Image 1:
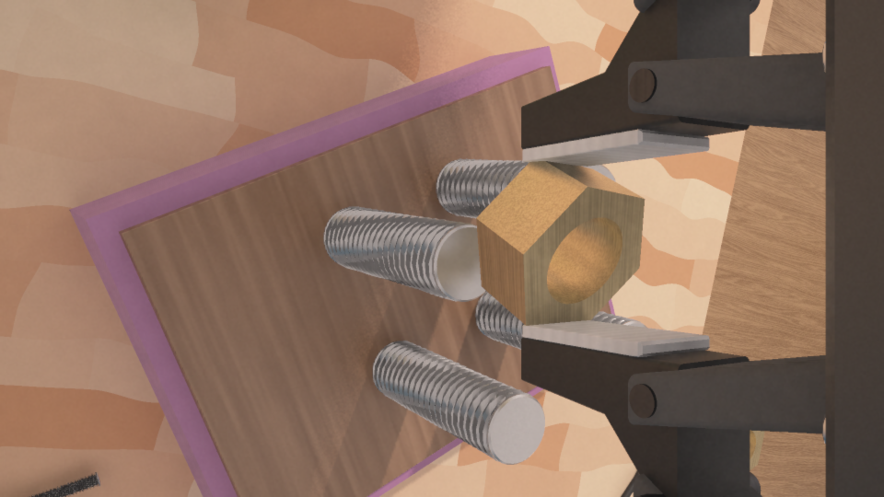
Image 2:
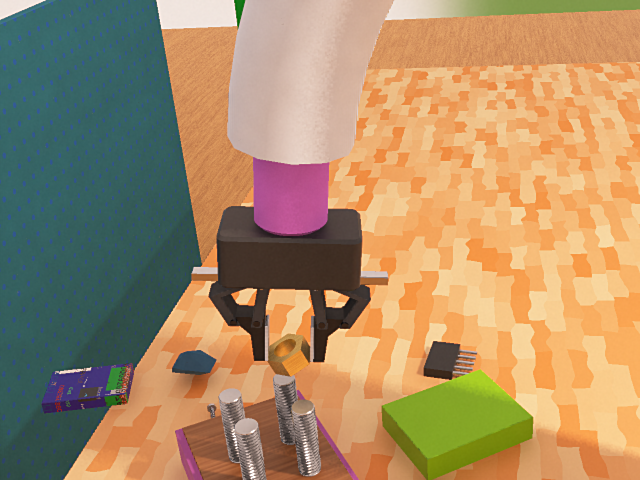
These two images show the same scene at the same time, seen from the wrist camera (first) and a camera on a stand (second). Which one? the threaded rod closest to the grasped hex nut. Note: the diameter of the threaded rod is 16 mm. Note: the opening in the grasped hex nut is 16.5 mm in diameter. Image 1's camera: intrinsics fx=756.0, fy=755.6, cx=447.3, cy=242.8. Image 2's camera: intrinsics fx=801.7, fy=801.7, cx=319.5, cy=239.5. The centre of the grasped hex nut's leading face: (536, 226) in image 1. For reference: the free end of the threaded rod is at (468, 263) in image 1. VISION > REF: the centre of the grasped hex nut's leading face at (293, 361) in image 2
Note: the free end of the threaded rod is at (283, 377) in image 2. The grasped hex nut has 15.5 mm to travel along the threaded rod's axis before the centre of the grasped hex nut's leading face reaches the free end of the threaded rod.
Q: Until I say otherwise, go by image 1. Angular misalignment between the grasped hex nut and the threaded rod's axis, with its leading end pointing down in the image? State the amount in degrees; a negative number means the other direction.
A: -20

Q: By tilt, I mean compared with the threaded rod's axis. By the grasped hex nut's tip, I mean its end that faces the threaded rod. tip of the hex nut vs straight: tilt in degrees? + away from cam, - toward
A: -7°

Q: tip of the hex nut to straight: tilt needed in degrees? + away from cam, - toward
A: +7°

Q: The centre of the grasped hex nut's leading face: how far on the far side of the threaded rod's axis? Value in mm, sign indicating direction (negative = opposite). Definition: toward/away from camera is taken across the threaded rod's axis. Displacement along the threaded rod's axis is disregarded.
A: 3

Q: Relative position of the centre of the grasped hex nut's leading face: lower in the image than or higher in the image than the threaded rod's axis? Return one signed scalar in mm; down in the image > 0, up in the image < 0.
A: -9

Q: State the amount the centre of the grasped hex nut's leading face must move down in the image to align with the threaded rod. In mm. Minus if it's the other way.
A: 9
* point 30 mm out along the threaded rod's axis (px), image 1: (570, 287)
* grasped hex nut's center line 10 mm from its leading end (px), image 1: (571, 251)
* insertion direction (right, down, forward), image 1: [-0.54, -0.11, 0.84]
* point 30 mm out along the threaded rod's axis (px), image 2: (279, 341)
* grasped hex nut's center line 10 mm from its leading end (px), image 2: (287, 351)
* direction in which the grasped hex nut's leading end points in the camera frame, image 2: [0.43, 0.77, 0.46]
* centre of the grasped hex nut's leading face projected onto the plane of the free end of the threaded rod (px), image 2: (296, 380)
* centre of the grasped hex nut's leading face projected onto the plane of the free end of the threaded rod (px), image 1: (486, 219)
